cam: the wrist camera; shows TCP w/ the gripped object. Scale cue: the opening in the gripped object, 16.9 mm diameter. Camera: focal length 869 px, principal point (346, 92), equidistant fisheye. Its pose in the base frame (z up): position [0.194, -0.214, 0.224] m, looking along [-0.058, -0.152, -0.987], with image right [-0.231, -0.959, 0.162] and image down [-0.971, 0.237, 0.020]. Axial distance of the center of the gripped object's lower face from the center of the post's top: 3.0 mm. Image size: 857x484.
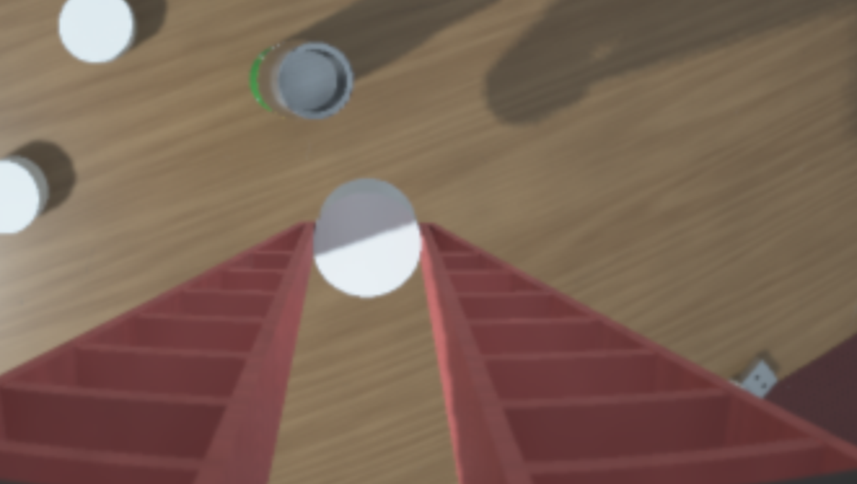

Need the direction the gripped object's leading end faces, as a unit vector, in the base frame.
[0.01, -0.19, -0.98]

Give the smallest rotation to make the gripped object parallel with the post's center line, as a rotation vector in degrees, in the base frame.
[11, 1, 0]

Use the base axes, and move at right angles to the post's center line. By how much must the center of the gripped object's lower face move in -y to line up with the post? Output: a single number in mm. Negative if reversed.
-3

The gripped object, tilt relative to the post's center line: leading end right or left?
Right

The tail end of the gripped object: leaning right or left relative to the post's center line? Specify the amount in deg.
Left, 11°

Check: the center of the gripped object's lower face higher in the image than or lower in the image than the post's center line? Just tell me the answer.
Lower

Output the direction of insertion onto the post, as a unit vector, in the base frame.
[0.00, 0.00, -1.00]

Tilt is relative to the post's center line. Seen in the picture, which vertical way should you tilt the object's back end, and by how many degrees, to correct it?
Up, 3°
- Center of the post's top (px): (316, 80)
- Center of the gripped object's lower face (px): (366, 226)
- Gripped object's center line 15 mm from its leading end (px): (366, 245)
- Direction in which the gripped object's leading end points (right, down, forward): [0.03, -0.07, 1.00]
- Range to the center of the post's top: 17.5 cm
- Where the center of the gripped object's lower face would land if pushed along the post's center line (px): (364, 224)
